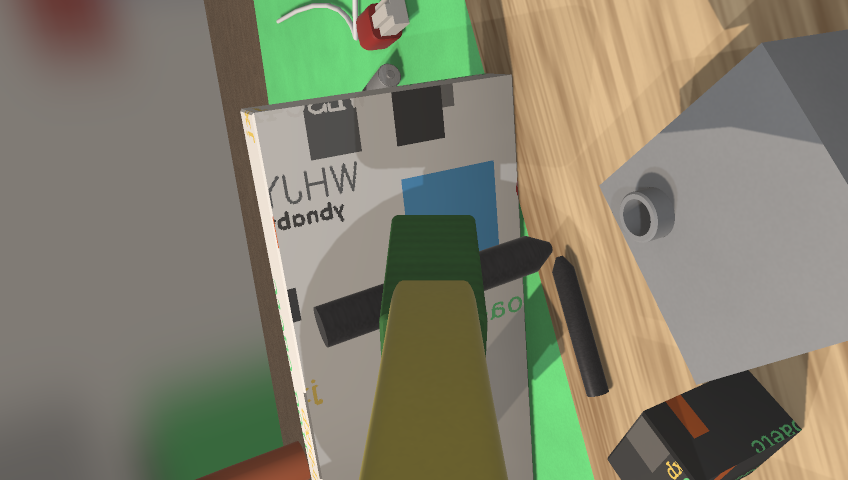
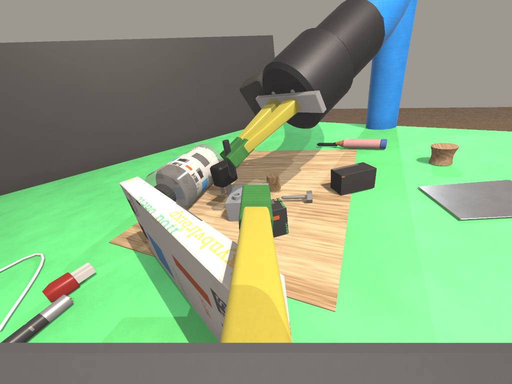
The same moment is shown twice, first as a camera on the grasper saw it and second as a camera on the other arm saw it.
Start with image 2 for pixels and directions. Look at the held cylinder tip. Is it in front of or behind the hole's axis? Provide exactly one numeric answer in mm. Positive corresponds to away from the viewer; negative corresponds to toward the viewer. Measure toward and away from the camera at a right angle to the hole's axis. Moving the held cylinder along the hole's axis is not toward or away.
-0.4
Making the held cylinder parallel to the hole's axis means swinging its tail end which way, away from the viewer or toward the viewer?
Away
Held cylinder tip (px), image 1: (549, 247)
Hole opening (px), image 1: (636, 217)
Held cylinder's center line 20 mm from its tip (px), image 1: (450, 281)
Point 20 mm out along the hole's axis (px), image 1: (553, 241)
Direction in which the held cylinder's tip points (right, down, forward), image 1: [0.90, -0.29, 0.32]
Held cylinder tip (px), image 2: (233, 178)
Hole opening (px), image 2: (236, 194)
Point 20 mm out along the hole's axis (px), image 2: (233, 179)
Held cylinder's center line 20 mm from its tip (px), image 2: (230, 161)
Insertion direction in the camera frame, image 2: [0.14, 0.88, 0.45]
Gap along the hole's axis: 21.2 mm
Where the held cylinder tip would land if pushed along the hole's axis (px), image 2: (237, 194)
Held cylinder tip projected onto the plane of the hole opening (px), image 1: (638, 221)
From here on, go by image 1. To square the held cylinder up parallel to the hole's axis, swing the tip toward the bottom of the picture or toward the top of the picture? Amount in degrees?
3 degrees down
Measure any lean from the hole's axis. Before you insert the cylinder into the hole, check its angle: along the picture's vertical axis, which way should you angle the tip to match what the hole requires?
Down
